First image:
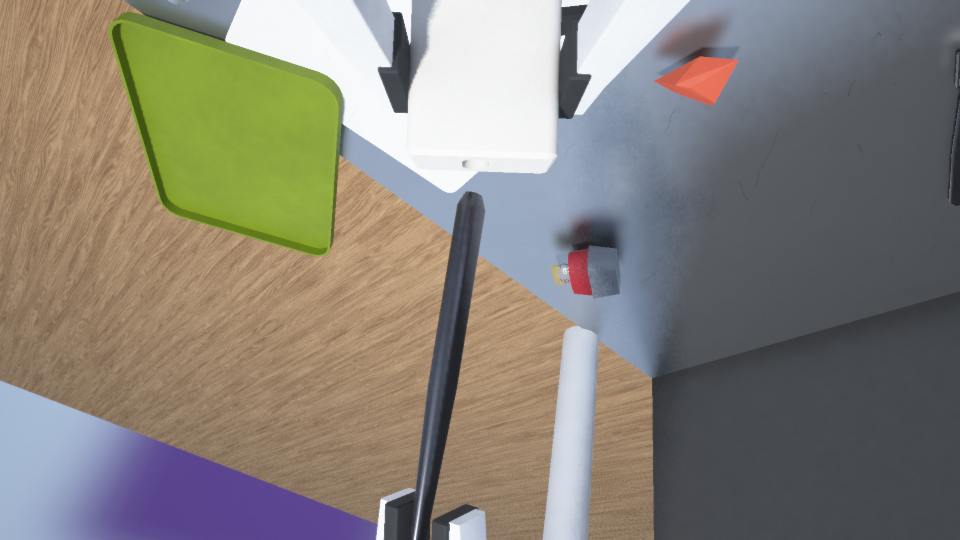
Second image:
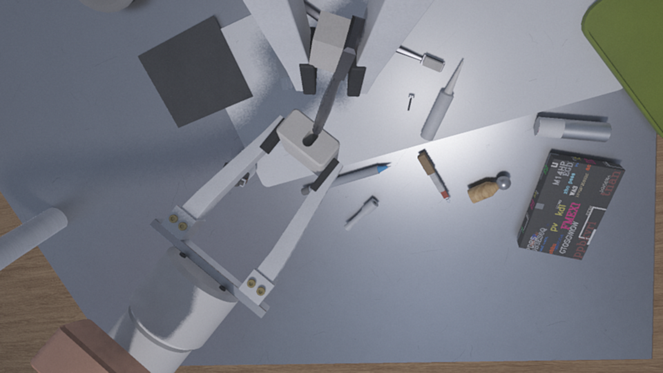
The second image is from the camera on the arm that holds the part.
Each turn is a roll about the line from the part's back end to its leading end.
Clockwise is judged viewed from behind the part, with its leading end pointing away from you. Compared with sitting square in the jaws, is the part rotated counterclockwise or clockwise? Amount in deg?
clockwise, 13 deg
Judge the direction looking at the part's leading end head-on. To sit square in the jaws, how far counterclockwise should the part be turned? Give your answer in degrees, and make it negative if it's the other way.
-13
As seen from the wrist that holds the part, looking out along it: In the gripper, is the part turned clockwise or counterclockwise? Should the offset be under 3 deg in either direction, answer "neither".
clockwise
